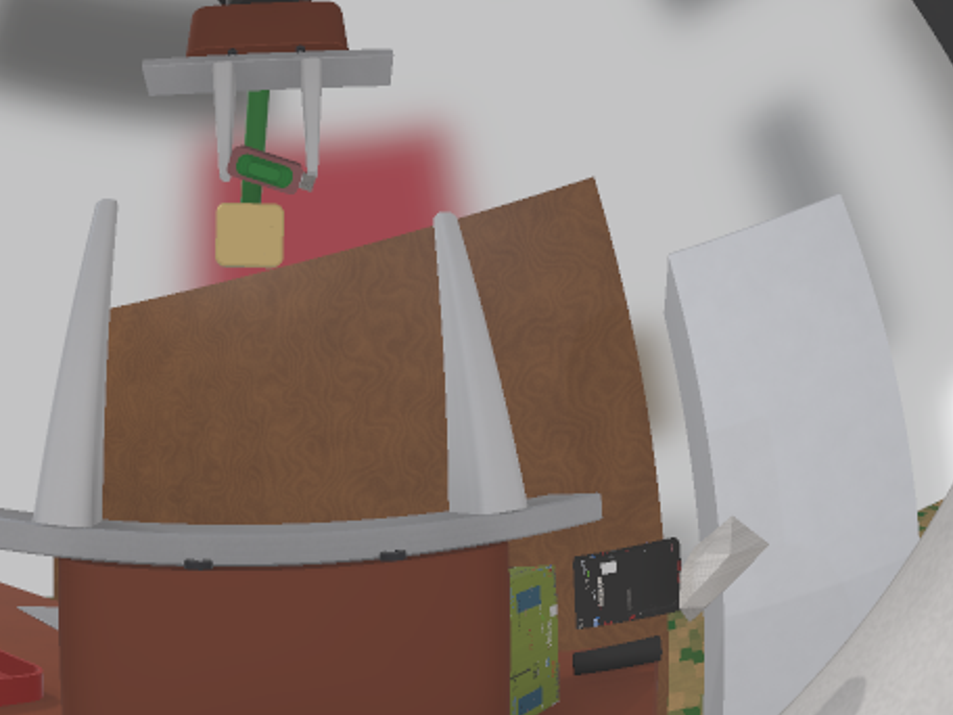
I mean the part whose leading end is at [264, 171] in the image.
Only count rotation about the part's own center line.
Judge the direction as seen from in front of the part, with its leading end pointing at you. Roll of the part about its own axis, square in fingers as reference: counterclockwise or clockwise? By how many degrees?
Clockwise, 20°
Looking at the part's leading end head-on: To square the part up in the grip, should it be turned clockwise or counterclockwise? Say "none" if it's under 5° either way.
Counterclockwise
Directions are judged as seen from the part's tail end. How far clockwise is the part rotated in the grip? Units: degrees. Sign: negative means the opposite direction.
-20
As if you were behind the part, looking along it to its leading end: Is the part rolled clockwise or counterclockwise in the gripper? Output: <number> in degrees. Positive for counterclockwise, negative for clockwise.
20
